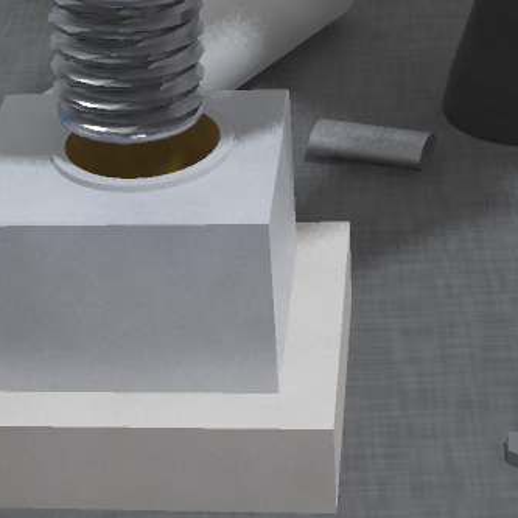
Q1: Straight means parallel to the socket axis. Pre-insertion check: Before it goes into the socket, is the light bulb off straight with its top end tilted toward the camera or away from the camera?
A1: Its top end is tilted 3° away from the camera.
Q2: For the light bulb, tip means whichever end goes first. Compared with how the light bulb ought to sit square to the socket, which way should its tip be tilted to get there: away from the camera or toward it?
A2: Away from the camera
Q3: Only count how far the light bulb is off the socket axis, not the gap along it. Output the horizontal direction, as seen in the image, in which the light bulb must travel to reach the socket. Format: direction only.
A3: right
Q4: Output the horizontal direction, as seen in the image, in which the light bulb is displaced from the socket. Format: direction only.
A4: left
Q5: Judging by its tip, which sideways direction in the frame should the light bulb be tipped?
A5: Right
